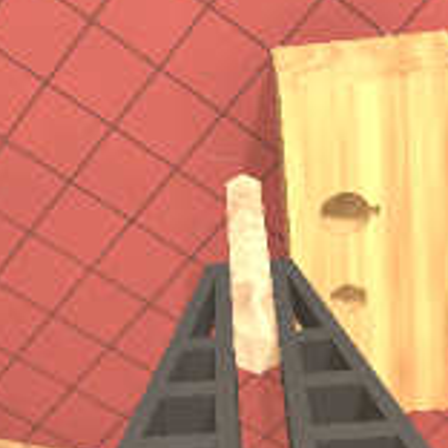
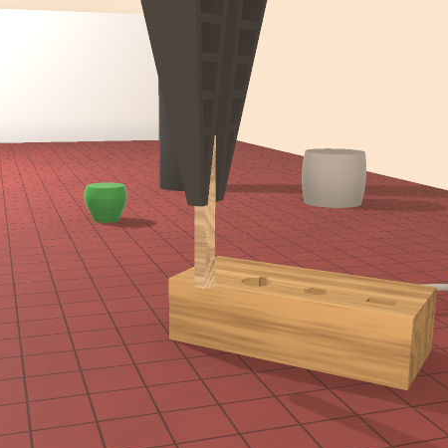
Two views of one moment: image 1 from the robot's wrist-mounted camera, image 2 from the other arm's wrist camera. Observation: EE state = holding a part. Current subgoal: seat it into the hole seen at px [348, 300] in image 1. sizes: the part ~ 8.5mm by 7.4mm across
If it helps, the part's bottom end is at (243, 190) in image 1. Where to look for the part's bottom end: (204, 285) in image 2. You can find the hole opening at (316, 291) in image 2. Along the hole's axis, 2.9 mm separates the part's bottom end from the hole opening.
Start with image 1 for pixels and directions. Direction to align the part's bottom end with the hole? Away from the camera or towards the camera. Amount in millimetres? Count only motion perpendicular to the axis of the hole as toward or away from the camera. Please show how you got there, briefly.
Image 1: tip at (243, 190), hole at (348, 300)
Image 2: tip at (204, 285), hole at (316, 291)
Let g be the gap along the axis, d the offset away from image 1's camera, and s the offset to the right in image 1
s ≈ -19.5 mm
In image 1 it looks -28.5 mm out along the axis: 0.62 g + 0.78 d + 0.06 s = -28.5
In image 2 it looks -0.1 mm out along the axis: 0.96 g - 0.07 d + 0.29 s = -0.1
Solving: g = 3.1 mm, d = -37.5 mm
So: Away, 37.5 mm
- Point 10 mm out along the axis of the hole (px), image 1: (354, 326)
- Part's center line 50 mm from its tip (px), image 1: (255, 335)
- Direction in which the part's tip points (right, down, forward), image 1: [0.00, -0.49, 0.87]
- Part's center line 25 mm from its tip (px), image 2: (204, 219)
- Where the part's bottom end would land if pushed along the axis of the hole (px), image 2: (204, 292)
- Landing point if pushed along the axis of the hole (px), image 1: (242, 184)
